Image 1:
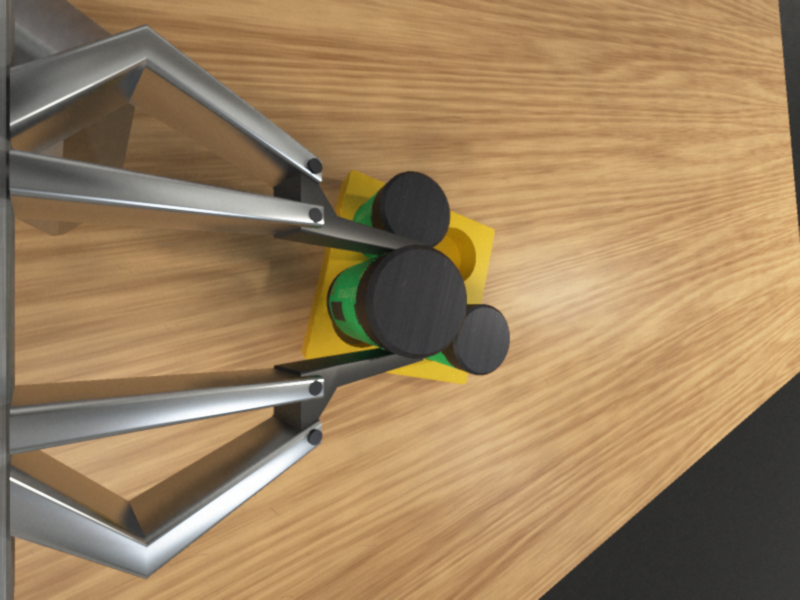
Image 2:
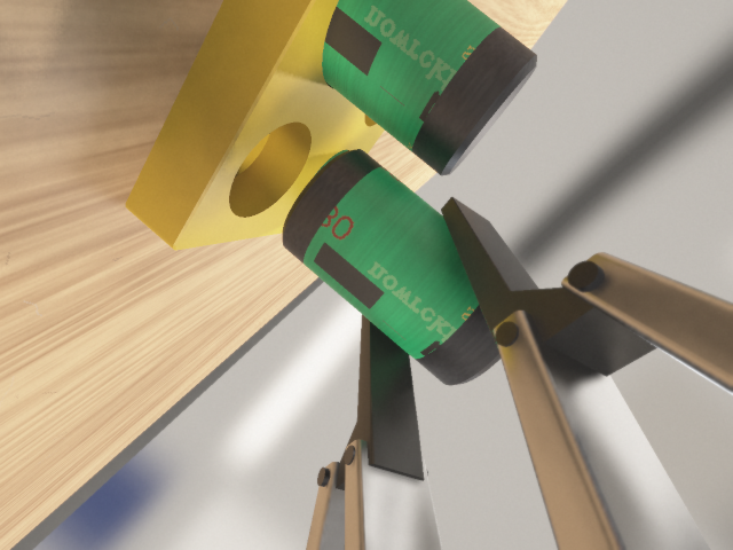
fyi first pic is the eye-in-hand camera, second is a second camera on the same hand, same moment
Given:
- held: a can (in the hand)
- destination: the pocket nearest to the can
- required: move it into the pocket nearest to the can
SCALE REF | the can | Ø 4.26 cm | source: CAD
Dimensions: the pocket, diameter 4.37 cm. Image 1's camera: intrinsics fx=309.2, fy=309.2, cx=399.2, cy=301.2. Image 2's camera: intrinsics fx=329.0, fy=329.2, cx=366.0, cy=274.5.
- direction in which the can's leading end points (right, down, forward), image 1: [-0.41, 0.00, 0.91]
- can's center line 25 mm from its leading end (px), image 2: (376, 244)
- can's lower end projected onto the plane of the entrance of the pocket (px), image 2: (268, 154)
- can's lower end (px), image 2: (321, 198)
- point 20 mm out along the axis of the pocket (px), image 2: (312, 205)
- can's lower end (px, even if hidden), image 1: (362, 301)

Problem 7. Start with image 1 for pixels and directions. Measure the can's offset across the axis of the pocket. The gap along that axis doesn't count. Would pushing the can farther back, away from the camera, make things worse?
No

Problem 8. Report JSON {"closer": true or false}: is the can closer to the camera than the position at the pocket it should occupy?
{"closer": true}
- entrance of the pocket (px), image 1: (363, 315)
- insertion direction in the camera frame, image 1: [-0.41, 0.00, 0.91]

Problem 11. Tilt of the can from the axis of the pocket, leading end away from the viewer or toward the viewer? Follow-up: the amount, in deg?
0°
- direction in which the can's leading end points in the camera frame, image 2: [-0.76, -0.65, 0.05]
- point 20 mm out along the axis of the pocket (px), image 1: (373, 316)
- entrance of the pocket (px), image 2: (273, 173)
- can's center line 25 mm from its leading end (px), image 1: (377, 301)

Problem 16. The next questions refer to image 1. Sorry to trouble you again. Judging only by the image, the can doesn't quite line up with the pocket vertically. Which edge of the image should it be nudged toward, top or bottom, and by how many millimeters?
Bottom, 8.4 mm

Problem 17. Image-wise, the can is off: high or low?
High
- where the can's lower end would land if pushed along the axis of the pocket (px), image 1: (351, 301)
